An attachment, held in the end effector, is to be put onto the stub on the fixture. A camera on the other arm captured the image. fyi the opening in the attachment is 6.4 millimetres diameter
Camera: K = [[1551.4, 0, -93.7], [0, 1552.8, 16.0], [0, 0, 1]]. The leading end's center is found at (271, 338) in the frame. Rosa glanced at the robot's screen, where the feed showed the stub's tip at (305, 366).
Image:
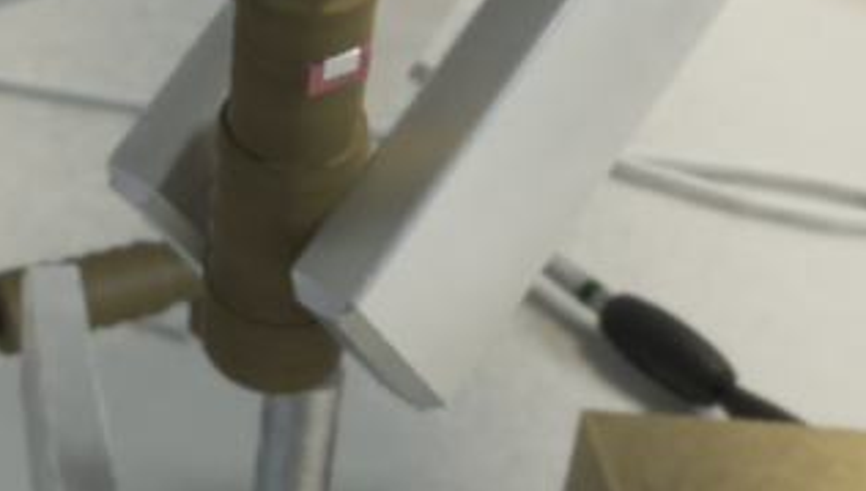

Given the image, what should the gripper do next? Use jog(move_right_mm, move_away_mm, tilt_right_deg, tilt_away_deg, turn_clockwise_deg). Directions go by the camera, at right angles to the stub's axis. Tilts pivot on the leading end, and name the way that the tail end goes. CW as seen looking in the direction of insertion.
jog(2.8, 1.8, 0, 14, 0)
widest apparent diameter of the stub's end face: 80 px
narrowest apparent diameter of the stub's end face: 48 px
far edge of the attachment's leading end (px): (278, 284)
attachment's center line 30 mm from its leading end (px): (299, 56)
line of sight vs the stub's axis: 51 deg
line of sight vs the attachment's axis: 38 deg
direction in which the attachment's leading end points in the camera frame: [0.09, 0.76, 0.65]
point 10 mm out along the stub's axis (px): (317, 264)
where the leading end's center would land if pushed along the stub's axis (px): (267, 373)
